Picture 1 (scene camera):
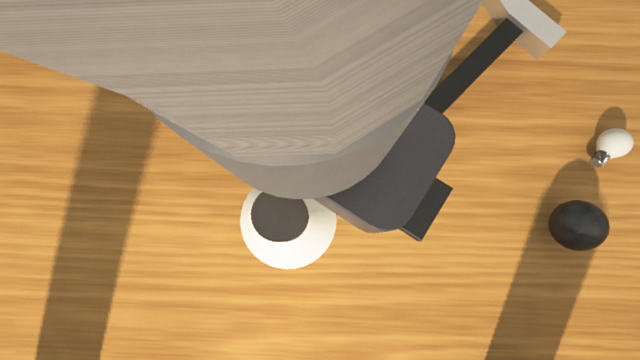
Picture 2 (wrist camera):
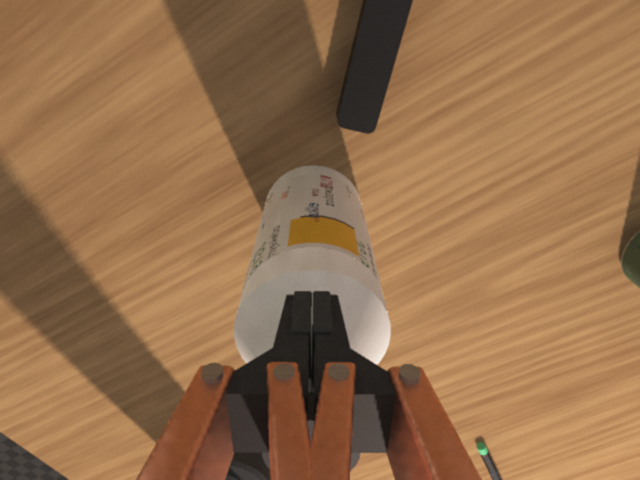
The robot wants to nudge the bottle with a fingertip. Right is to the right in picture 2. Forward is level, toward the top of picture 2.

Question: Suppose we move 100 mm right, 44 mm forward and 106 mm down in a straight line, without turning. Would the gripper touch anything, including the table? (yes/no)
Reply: no
